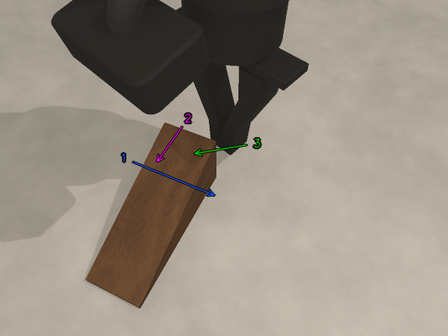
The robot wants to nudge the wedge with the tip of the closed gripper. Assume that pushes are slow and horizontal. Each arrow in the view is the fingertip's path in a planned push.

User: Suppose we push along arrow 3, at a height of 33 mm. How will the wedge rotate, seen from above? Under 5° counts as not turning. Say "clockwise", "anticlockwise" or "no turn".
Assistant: anticlockwise
